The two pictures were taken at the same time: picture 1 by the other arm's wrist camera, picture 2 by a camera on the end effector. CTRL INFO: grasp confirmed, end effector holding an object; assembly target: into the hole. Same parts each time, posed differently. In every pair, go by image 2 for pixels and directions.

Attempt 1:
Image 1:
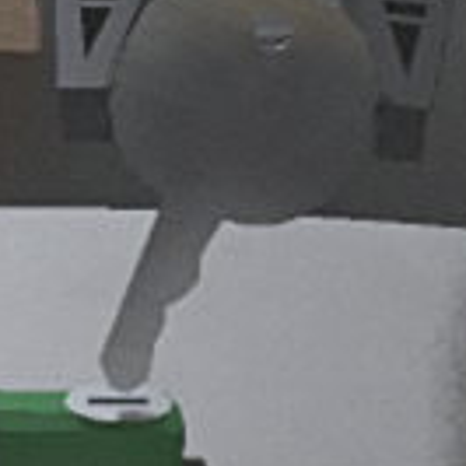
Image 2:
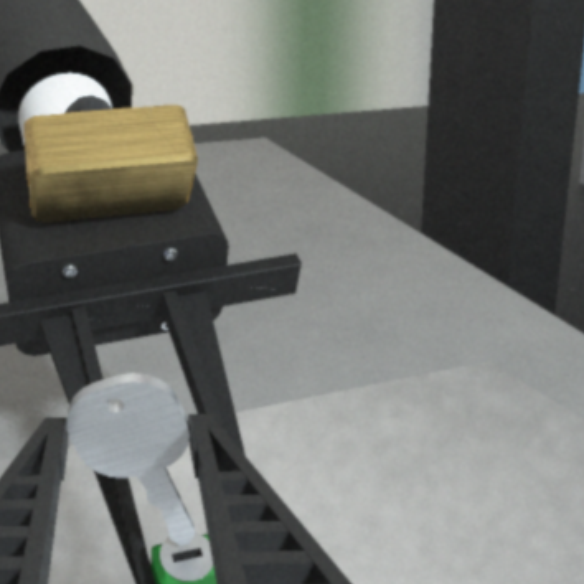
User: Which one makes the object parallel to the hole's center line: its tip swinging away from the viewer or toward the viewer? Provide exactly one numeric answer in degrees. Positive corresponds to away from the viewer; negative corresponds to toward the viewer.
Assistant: 8

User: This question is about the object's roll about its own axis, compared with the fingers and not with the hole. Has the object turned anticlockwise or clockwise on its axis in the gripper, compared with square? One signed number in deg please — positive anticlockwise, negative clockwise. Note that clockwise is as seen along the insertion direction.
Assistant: -2

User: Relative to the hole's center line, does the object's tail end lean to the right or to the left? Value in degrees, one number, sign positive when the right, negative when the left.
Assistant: -20
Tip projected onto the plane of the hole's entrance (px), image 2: [184, 547]

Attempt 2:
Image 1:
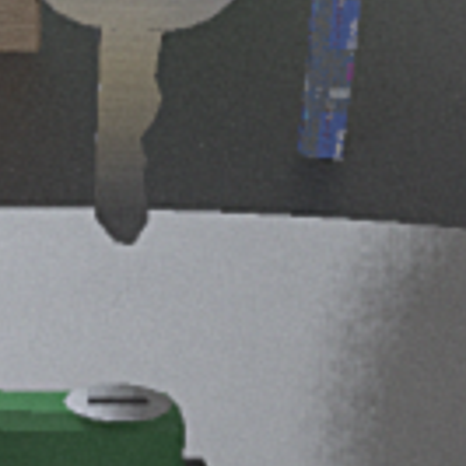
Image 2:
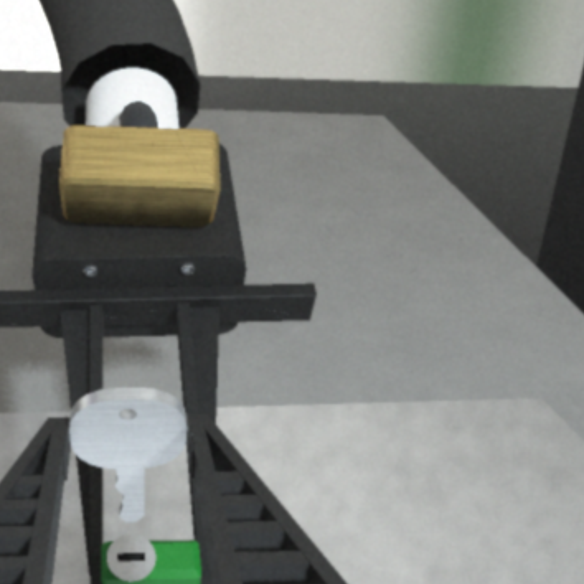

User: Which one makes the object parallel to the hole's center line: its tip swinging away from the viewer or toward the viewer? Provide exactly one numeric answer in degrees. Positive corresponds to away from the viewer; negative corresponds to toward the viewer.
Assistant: 0

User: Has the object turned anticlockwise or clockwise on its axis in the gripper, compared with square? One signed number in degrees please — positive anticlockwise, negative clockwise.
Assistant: 0

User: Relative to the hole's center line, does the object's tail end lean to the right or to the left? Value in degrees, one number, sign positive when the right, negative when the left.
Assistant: 0
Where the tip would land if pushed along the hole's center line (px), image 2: [131, 557]

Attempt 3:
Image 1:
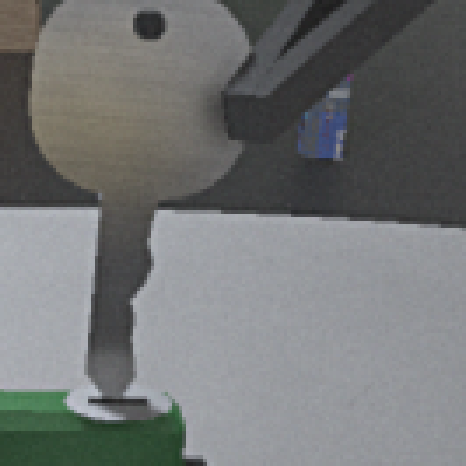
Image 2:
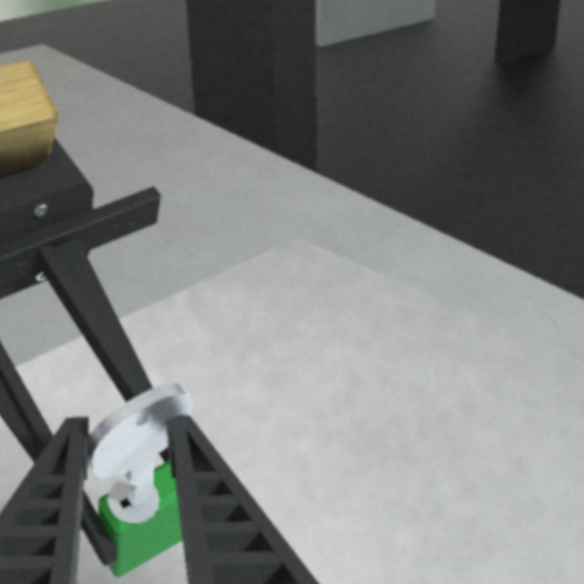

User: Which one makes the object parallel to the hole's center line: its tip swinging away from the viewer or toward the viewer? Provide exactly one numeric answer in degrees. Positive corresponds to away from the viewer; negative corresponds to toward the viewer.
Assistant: -5

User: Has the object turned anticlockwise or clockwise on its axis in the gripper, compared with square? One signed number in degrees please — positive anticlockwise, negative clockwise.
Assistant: 30

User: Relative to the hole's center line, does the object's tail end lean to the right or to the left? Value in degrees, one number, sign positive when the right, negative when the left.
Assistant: -1
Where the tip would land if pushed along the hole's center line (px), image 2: [138, 501]

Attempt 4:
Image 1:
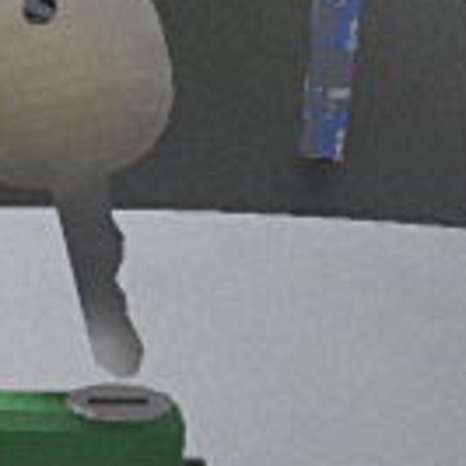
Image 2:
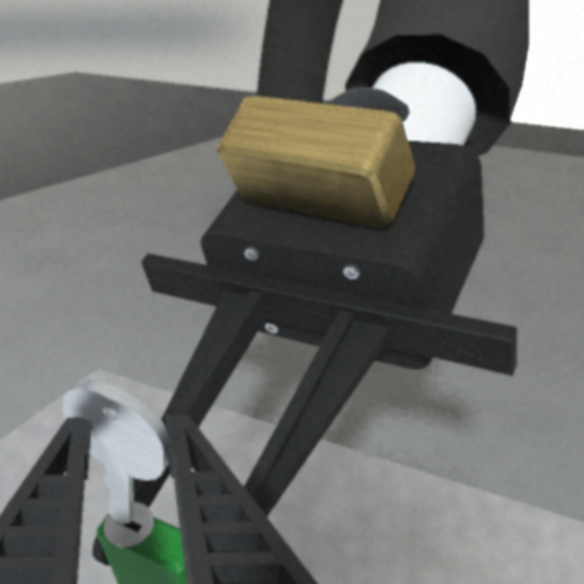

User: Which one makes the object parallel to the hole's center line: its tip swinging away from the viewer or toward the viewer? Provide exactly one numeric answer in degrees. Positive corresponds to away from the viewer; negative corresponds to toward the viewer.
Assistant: -12

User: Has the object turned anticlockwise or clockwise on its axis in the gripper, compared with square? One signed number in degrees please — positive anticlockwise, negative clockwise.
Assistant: -32

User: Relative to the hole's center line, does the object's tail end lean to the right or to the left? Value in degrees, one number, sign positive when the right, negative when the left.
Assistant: 9
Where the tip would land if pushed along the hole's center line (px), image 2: [122, 526]

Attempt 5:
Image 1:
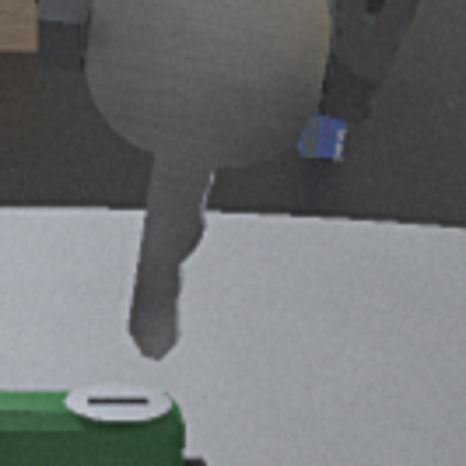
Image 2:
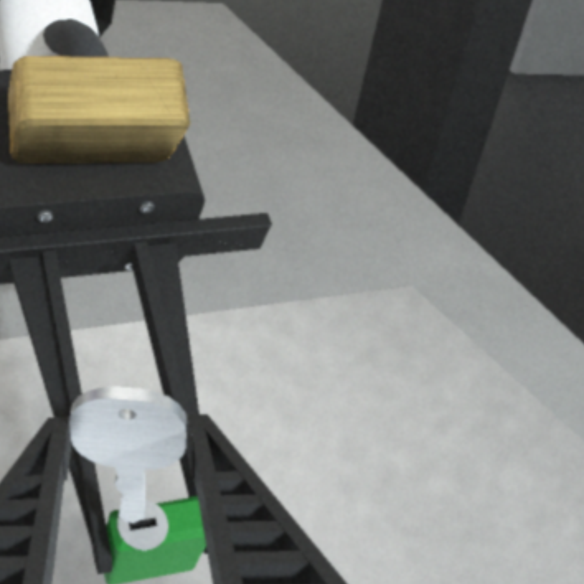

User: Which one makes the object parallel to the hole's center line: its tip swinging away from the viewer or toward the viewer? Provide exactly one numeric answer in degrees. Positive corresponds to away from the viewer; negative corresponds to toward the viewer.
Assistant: 5

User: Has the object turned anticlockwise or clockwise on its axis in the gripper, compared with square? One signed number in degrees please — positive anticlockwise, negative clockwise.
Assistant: -7

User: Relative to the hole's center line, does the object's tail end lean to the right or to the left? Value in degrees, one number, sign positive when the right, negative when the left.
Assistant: -9
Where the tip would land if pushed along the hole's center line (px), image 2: [127, 527]
